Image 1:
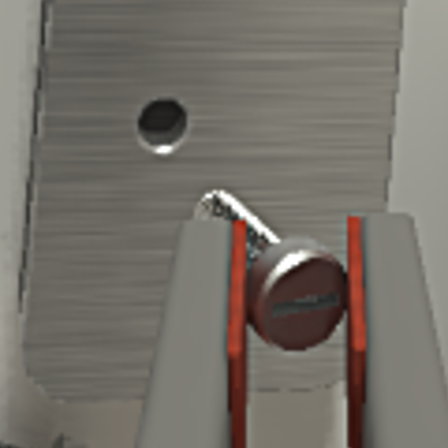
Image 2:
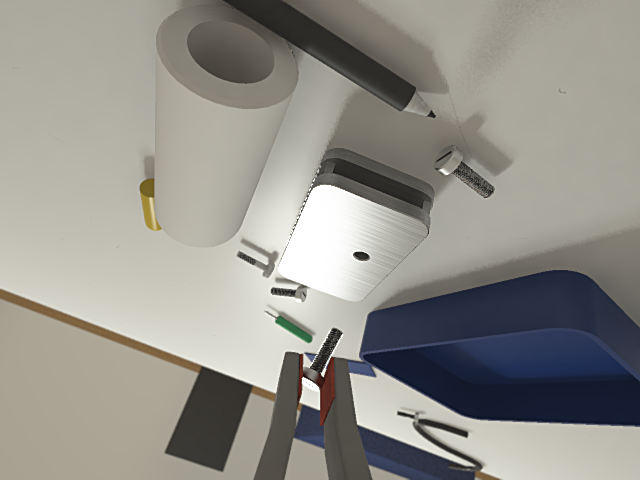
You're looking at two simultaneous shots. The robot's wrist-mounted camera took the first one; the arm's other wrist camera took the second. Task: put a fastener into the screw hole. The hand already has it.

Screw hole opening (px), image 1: (163, 124)
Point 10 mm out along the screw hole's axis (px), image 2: (356, 276)
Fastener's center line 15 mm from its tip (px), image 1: (273, 272)

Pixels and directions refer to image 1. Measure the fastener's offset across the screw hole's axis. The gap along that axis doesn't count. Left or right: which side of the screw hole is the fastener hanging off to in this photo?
right

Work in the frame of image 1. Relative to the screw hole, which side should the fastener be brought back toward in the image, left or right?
Left
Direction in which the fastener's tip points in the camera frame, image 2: [0.48, -0.71, 0.52]

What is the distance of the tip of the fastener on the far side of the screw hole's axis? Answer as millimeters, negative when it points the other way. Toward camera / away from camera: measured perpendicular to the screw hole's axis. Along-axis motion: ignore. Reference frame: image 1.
-1.9
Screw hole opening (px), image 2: (361, 256)

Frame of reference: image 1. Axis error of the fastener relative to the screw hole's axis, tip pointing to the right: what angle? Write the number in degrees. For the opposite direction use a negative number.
-13

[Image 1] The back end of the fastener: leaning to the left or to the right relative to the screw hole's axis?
Right
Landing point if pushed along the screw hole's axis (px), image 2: (356, 257)
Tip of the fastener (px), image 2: (337, 331)
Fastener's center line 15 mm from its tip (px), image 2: (318, 365)
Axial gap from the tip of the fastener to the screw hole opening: 33.4 mm
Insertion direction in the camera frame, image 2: [0.26, -0.80, 0.54]
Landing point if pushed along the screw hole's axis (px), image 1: (176, 103)
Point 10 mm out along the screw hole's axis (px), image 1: (172, 154)
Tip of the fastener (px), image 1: (214, 213)
